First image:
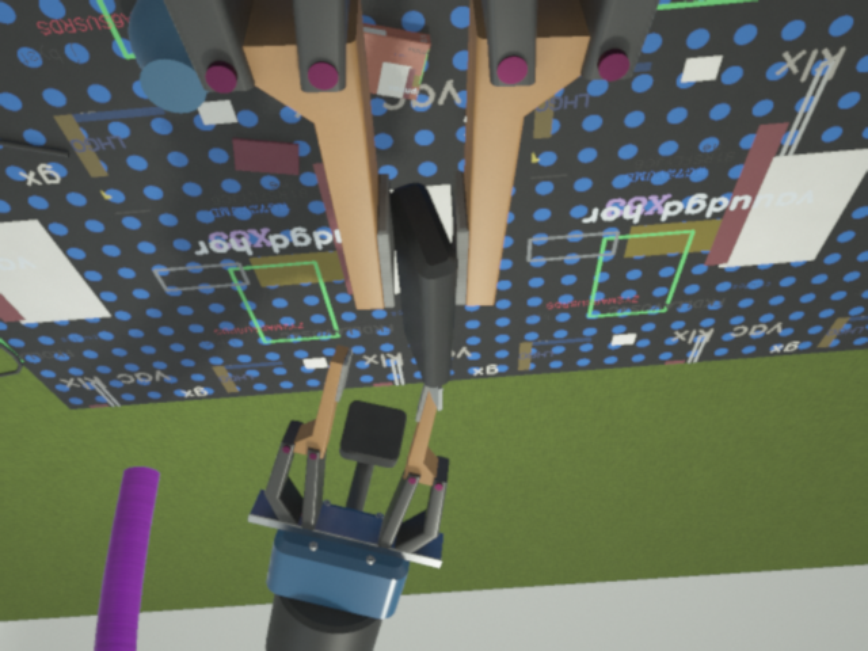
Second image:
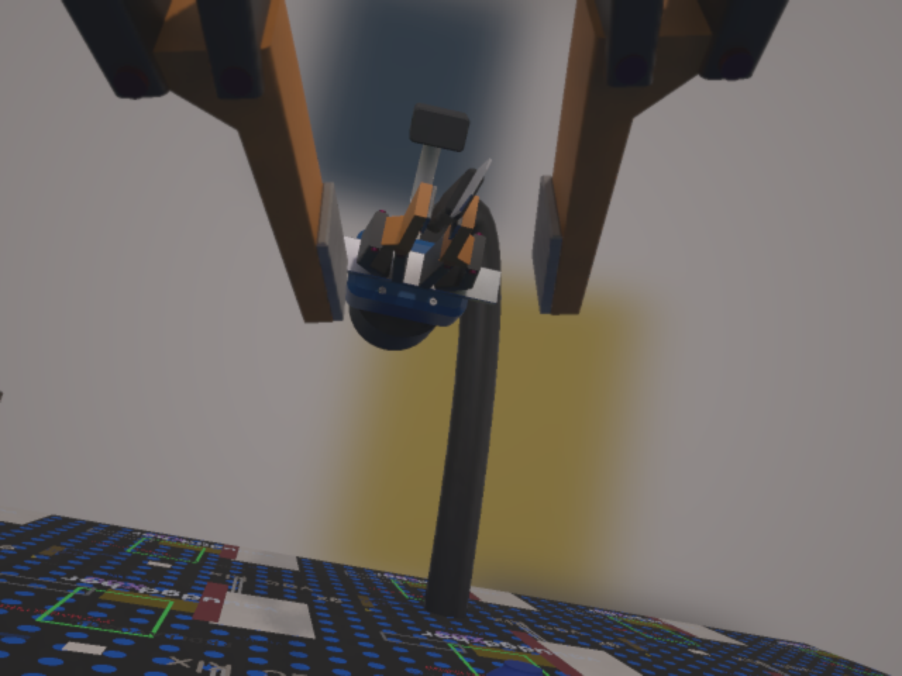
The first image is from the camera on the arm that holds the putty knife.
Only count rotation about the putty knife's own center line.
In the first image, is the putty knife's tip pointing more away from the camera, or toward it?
away

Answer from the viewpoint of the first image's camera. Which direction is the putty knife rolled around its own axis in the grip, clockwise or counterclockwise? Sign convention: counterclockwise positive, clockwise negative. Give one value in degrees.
+18

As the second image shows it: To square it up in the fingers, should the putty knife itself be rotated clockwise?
no

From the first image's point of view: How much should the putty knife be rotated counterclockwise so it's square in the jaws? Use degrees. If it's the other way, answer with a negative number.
-18
